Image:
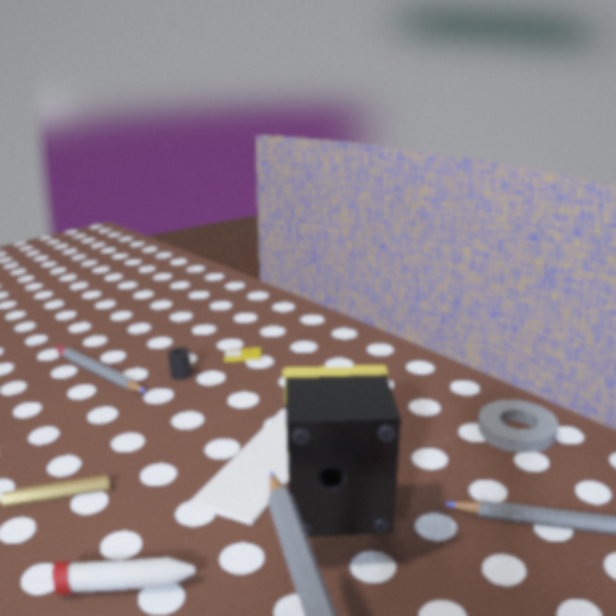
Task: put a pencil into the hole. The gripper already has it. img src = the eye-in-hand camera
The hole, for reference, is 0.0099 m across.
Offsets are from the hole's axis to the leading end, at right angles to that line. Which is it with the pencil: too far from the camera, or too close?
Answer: Too close to the camera, 11.6 mm.
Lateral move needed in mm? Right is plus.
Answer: 22.5 mm
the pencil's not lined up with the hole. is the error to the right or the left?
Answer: to the left
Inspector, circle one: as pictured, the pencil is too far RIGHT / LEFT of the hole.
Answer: Left
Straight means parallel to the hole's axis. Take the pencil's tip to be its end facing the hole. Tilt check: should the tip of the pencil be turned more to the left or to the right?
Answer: right
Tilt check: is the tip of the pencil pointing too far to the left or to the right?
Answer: left
